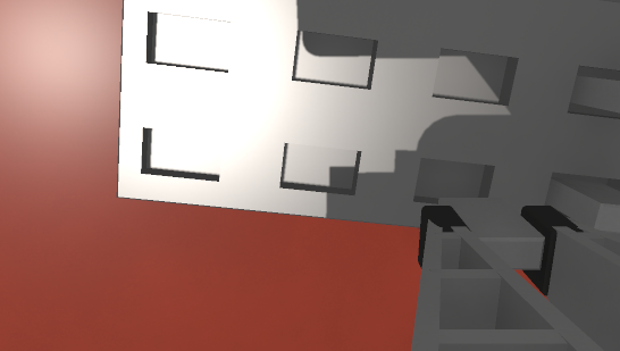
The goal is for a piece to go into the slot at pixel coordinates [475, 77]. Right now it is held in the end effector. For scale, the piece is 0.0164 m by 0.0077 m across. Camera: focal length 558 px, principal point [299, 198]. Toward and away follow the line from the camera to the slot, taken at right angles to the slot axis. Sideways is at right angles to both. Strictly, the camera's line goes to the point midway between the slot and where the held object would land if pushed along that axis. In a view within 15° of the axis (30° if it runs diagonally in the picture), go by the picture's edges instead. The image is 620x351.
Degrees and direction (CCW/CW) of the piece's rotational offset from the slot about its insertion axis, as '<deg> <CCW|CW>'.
7 CCW
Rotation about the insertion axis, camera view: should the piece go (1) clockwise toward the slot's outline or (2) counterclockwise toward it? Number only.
1
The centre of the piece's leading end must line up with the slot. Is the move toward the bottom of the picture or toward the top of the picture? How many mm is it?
32 mm up
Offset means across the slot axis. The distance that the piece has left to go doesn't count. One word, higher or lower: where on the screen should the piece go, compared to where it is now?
higher
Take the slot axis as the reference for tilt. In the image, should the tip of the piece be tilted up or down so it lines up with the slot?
down
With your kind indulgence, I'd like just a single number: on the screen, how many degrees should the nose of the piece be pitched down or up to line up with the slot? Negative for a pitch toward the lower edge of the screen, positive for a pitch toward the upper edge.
-3°
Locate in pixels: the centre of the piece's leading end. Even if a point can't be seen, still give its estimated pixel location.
[467, 210]
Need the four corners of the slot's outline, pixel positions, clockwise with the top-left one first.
[440, 48], [518, 57], [508, 106], [432, 97]
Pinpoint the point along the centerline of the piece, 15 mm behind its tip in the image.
[485, 230]
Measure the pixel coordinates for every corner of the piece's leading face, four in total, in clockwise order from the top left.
[440, 199], [497, 199], [494, 221], [438, 221]
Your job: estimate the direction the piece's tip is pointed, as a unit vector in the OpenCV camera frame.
[0.00, -0.31, 0.95]
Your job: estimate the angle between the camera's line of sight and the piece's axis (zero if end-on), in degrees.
25
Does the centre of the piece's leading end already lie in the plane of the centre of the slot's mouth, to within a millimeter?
no
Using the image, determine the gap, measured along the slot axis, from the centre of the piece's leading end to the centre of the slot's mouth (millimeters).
14
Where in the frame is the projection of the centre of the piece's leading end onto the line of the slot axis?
[494, 81]
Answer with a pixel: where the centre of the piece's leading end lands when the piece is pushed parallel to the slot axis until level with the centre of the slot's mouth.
[451, 196]
